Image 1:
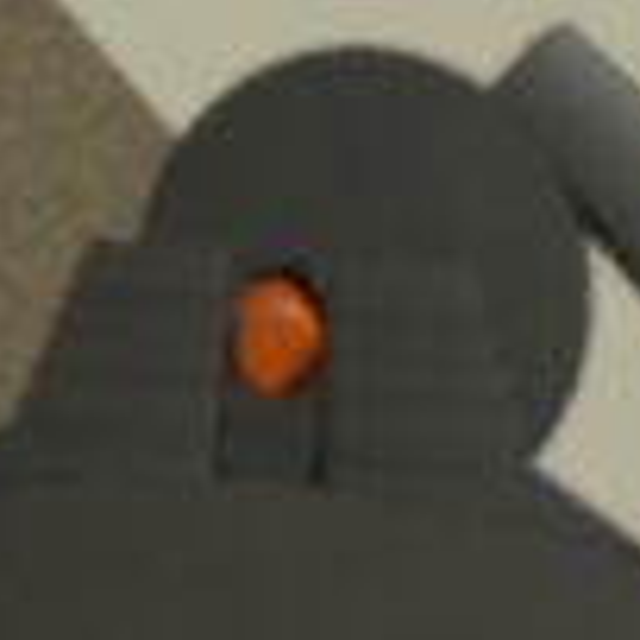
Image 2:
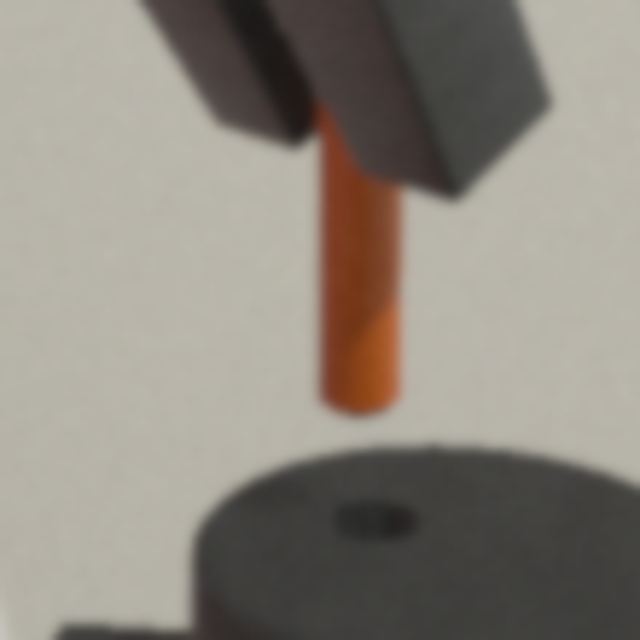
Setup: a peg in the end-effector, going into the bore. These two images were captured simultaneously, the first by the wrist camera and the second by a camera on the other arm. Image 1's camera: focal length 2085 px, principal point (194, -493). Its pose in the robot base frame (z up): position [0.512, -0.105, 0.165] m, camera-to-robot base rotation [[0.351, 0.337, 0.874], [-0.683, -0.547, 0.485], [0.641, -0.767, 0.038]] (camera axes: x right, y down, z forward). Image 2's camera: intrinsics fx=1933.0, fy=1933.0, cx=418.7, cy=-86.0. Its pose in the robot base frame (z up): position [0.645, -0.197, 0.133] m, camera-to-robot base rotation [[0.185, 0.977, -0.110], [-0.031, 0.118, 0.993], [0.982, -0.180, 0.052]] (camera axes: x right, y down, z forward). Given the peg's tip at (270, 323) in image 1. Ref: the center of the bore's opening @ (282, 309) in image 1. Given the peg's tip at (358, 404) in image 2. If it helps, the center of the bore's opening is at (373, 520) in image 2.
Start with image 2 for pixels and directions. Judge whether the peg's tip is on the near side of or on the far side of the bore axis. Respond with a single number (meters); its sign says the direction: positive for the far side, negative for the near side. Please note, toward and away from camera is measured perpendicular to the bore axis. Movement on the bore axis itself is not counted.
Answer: 0.000
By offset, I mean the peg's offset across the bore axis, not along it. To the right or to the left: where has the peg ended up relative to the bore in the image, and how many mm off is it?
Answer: To the left, 1 mm
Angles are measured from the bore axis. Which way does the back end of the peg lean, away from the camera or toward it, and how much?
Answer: Toward the camera, 3 degrees.
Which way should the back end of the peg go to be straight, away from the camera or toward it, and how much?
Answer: Away from the camera, 3 degrees.
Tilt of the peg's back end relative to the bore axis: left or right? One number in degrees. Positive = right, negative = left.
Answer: -2
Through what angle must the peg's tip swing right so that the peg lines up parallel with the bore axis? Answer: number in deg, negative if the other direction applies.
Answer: -2
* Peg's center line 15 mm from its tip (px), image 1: (273, 337)
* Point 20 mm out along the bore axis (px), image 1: (283, 304)
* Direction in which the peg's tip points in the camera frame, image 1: [0.02, 0.31, 0.95]
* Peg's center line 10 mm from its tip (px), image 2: (359, 256)
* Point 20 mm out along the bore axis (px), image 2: (388, 220)
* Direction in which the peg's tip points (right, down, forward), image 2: [-0.02, 0.99, 0.16]
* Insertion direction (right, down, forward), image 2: [-0.05, 0.99, 0.11]
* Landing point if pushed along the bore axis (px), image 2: (352, 520)
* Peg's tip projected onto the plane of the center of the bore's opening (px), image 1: (271, 324)
